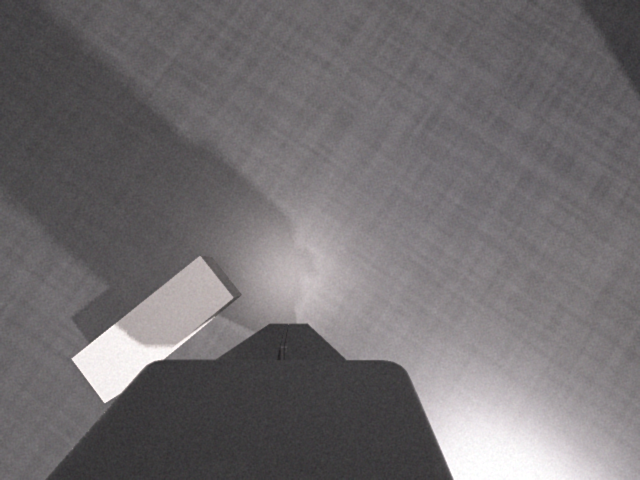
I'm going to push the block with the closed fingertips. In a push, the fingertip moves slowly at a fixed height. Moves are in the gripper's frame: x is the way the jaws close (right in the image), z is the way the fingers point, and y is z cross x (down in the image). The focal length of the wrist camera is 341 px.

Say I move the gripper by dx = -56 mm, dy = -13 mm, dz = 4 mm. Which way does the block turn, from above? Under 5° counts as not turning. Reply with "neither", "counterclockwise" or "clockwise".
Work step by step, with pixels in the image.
The push goes from [289, 336] to [173, 308].
In the image, it goes mostly left.
The center of mass is at [162, 324].
The push's line passes above the center of mass.
Pushing left, above the center of mass, turns it counterclockwise.
Answer: counterclockwise

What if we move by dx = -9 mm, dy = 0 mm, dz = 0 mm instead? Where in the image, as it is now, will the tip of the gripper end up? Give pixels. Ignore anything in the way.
[269, 336]

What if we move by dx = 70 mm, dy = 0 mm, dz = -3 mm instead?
[435, 340]
